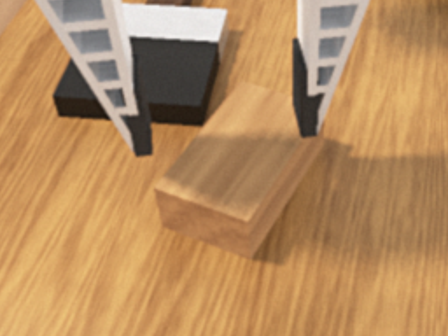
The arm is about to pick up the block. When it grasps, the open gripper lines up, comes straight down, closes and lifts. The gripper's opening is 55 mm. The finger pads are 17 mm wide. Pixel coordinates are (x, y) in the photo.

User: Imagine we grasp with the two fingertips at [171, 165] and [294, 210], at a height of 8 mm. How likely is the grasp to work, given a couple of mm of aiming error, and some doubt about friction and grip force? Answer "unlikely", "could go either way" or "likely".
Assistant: likely
